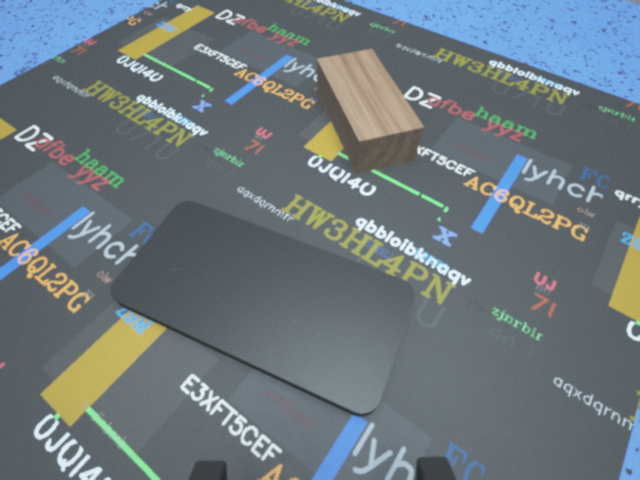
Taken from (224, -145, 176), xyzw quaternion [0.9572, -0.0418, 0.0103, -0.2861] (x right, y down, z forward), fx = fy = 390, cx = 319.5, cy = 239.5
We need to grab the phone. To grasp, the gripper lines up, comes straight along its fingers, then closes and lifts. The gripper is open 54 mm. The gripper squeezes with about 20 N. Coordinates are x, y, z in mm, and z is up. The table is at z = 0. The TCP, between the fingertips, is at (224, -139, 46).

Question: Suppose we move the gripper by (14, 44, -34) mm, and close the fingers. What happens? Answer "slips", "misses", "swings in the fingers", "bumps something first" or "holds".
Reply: misses

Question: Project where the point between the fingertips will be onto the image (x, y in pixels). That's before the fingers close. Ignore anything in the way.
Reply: (345, 350)

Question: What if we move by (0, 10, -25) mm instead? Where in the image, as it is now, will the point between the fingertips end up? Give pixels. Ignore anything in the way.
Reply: (319, 440)

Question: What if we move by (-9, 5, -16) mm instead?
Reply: (293, 458)

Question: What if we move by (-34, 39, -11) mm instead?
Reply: (217, 358)
